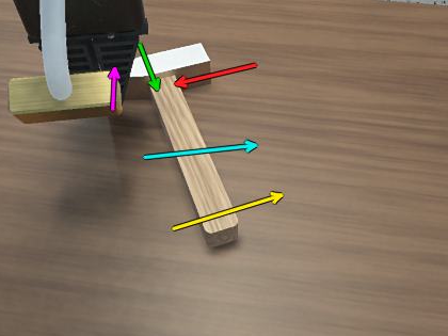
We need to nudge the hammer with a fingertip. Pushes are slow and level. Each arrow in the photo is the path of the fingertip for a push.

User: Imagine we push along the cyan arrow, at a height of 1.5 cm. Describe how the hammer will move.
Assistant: It slides, and turns counterclockwise by about 35° (seen from above).
